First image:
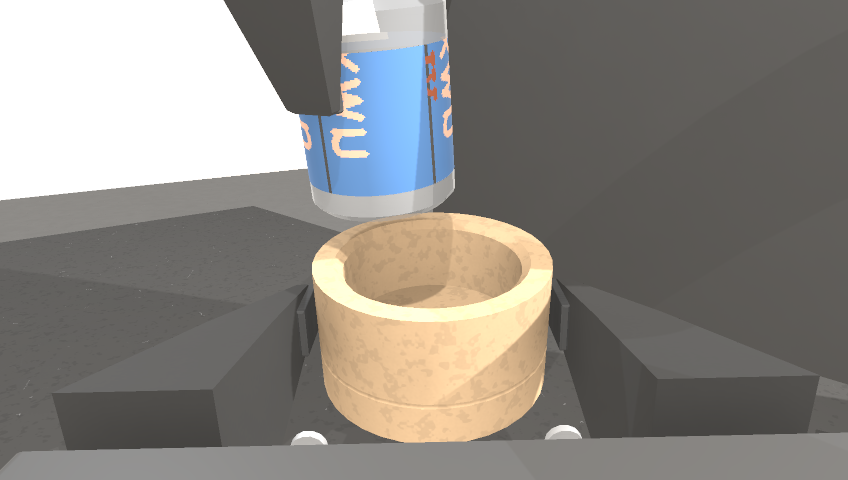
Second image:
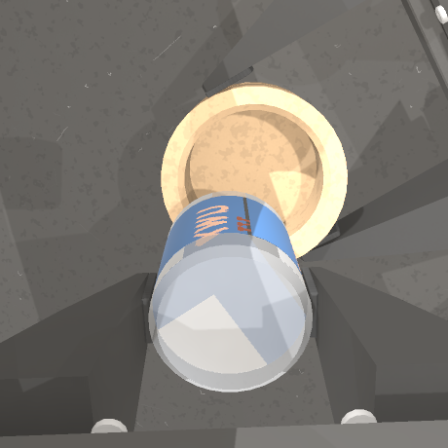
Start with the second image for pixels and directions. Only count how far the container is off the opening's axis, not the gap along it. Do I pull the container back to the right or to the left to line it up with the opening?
right
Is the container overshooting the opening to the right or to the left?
left
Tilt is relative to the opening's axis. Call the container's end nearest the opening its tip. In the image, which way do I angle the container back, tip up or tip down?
Tip down
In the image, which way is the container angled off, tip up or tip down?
Tip up
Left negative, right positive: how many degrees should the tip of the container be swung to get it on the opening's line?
2.1°
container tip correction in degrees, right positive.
2.1
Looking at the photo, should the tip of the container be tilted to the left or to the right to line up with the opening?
To the right.
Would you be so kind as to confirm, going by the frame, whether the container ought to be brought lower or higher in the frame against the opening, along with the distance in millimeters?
Higher, 18 mm
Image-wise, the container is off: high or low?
Low
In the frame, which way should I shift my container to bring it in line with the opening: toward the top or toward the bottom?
top
